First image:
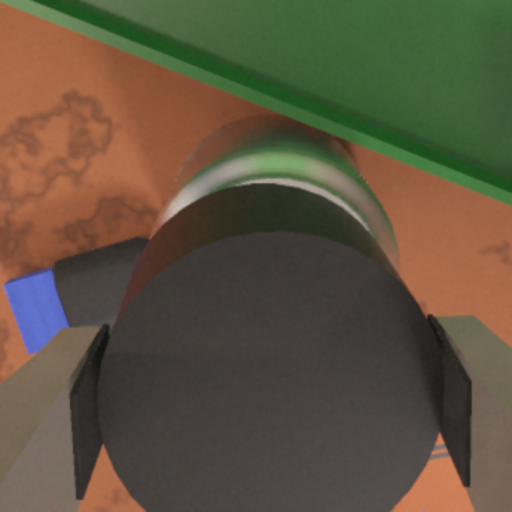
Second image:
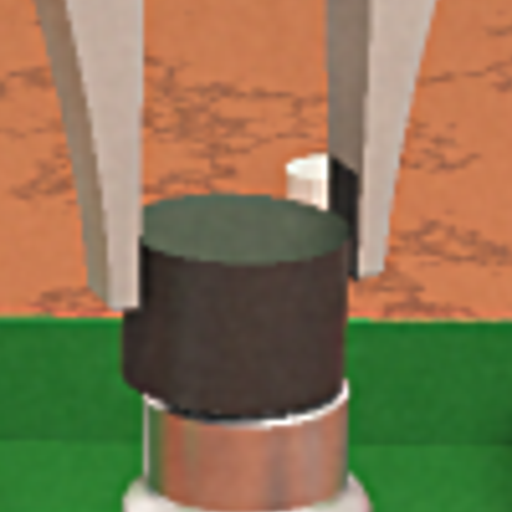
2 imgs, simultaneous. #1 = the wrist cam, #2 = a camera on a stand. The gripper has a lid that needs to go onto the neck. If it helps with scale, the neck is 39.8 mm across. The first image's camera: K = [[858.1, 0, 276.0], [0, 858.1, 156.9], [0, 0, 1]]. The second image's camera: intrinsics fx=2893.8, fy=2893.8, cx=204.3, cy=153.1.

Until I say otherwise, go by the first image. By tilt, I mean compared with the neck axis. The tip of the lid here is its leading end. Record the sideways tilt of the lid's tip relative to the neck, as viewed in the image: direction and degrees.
Left, 2°
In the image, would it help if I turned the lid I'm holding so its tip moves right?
Yes
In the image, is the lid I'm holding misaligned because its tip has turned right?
No
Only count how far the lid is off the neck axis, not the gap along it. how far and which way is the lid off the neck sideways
2.3 mm left
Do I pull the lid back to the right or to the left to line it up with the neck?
right
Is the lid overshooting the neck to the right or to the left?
left
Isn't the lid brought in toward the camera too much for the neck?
Yes
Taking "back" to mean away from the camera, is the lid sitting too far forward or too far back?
too far forward
